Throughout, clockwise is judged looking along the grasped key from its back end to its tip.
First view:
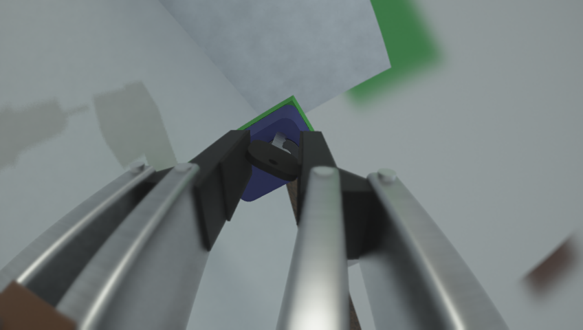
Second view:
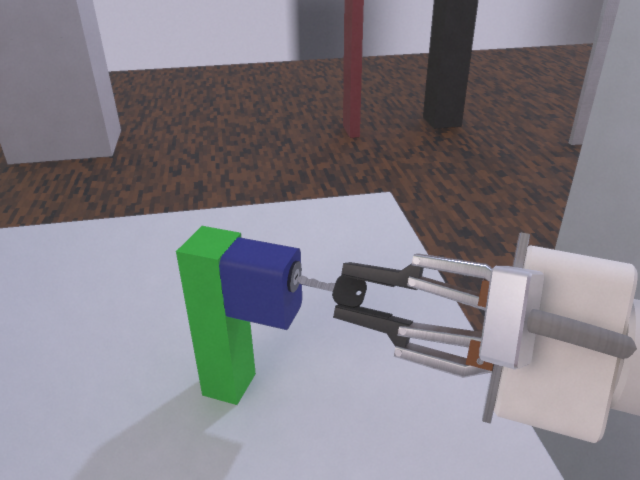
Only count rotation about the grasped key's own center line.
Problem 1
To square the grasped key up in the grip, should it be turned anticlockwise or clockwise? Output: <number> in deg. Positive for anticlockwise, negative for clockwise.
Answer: 26
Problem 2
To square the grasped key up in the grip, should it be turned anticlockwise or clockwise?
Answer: anticlockwise
